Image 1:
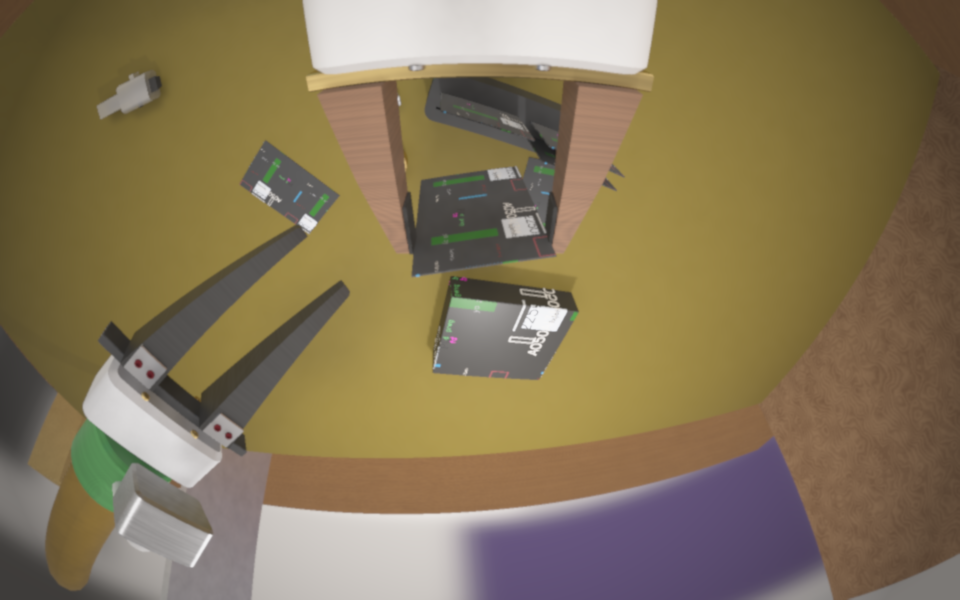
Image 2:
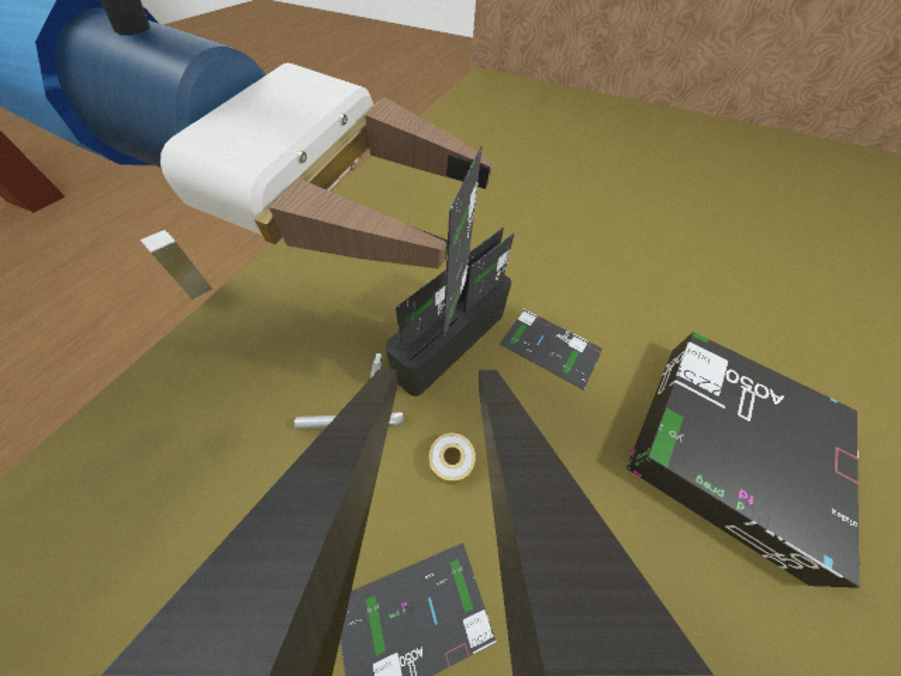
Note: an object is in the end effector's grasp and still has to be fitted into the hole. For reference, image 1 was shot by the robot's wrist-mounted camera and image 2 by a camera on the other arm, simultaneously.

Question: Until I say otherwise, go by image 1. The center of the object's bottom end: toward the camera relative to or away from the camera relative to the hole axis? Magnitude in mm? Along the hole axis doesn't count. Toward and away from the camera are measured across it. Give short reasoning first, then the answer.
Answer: Image 1: leading end at [468, 173], hole at [475, 119]
Image 2: leading end at [455, 306], hole at [435, 337]
Let g be the gap along the axis, d the offset away from image 1's camera, and s the offset to the right in image 1
s ≈ -11.0 mm
In image 1 it looks 28.2 mm out along the axis: 0.26 g + 0.96 d + 0.08 s = 28.2
In image 2 it looks 20.3 mm out along the axis: 0.57 g - 0.17 d + 0.8 s = 20.3
Solving: g = 55.6 mm, d = 15.2 mm
So: 15.2 mm away
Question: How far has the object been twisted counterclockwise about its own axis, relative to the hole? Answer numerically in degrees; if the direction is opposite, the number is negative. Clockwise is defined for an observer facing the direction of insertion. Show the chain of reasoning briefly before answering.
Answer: Across its leading end, its midline runs from [423, 180] to [514, 167]
Matched to the hole, that would run from [424, 161] to [511, 185]
So it's rolled about 26° counterclockwise
So: 26
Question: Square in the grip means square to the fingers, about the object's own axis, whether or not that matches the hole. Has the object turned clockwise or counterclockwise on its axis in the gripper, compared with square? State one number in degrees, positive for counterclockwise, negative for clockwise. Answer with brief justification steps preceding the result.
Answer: Across its leading end, its midline runs from [423, 180] to [514, 167]
Square in the fingers, that would run from [422, 175] to [514, 171]
So it's rolled about 6° counterclockwise
So: 6
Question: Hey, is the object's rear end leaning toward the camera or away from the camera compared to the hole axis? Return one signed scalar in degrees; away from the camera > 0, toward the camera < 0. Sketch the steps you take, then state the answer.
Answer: If it were straight, the object would be seen about 23° from end-on
It's seen about 23° from end-on
Its rear end leans 23 - 23 = 0°
So: 0
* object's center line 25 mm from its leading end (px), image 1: [472, 192]
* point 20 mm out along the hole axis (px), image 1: [477, 126]
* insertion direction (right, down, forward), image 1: [-0.09, -0.68, 0.73]
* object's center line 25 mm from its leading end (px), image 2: [458, 277]
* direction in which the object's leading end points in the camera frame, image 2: [-0.05, 0.58, 0.82]
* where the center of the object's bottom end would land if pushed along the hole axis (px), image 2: [451, 352]
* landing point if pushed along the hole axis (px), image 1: [463, 142]
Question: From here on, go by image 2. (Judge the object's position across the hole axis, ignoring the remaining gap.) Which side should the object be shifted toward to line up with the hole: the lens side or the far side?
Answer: the far side
